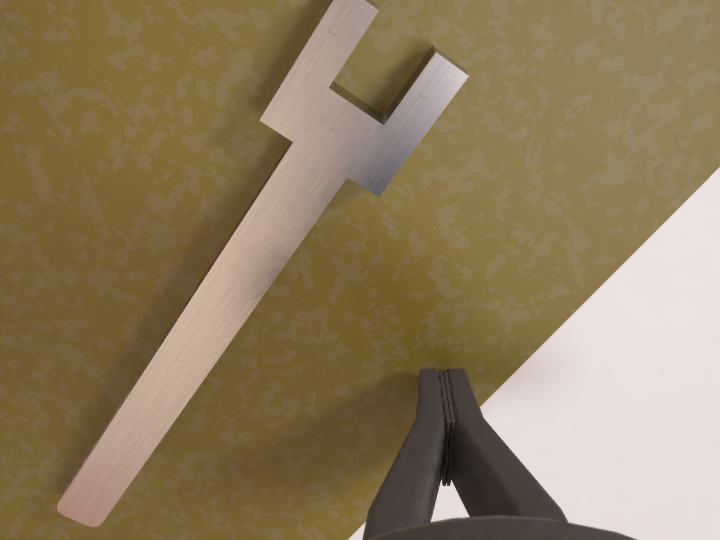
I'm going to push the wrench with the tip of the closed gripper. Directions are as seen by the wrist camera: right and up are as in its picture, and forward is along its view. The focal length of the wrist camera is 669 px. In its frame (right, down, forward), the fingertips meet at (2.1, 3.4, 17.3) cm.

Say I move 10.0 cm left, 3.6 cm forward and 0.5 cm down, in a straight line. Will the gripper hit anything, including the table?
Yes.

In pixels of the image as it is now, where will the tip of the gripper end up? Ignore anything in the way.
(107, 392)

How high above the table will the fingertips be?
-2.4 cm

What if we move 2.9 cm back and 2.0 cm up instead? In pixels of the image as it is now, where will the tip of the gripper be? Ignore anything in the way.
(457, 333)
